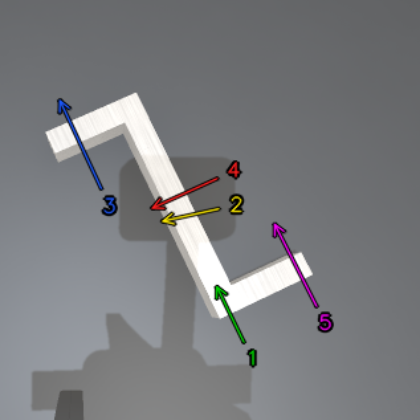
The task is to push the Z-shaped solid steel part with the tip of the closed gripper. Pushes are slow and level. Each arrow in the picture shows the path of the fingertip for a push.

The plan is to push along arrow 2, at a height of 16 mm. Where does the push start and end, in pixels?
From [219, 208] to [163, 221]

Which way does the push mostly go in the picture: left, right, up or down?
left

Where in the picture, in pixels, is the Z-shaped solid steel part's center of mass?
[174, 205]

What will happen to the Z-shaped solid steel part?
It slides, and turns clockwise by about 15° (seen from above).
